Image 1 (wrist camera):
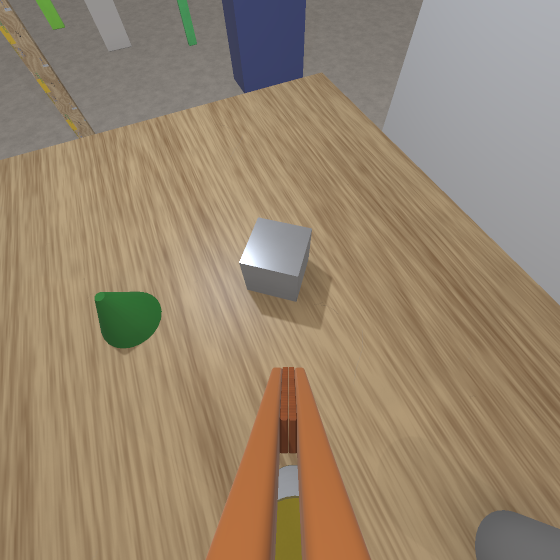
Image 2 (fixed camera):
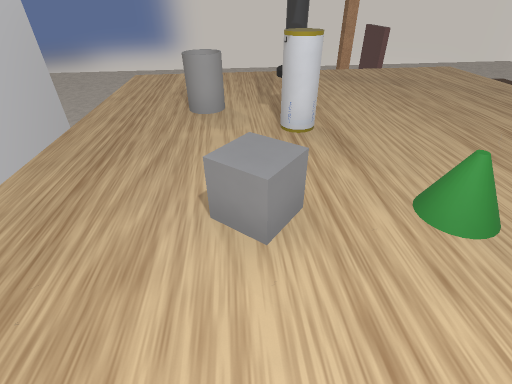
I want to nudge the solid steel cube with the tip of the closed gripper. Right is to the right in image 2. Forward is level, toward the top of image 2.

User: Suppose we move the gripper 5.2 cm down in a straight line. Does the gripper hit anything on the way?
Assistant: No
